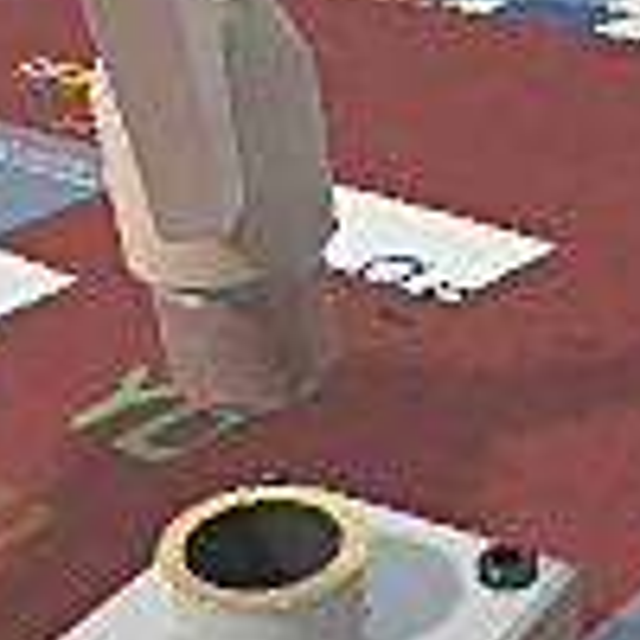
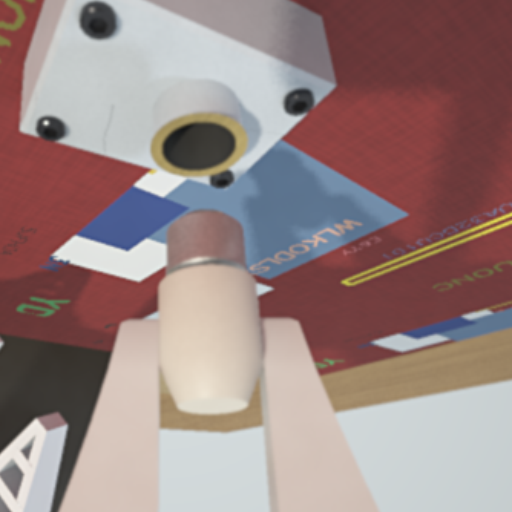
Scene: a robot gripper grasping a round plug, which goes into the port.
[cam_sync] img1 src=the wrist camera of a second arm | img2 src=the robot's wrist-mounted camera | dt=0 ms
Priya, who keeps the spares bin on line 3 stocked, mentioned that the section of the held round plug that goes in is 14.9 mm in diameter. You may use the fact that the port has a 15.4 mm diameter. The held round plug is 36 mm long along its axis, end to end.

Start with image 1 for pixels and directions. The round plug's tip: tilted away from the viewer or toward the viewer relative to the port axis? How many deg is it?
away, 1.6°
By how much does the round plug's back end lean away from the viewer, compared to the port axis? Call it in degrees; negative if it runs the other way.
-1.6
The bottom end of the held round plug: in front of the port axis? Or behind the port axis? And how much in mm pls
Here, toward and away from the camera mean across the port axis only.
in front, 0.3 mm
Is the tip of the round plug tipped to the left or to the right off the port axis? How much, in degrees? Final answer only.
right, 3.7°
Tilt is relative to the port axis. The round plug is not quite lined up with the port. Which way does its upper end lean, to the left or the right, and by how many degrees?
To the left, 3.7°
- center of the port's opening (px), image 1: (262, 543)
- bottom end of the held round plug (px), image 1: (259, 382)
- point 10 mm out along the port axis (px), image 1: (251, 452)
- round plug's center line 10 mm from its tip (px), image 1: (240, 281)
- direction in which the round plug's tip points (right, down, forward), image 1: [0.14, 0.81, 0.57]
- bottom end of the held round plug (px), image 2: (204, 224)
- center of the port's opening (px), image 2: (198, 147)
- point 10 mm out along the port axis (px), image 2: (202, 188)
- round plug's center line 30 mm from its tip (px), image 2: (210, 372)
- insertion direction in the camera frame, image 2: [-0.04, -0.93, 0.36]
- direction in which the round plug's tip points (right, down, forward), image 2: [0.00, -0.91, 0.41]
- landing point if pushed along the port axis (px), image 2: (198, 152)
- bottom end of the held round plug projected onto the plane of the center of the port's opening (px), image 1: (278, 543)
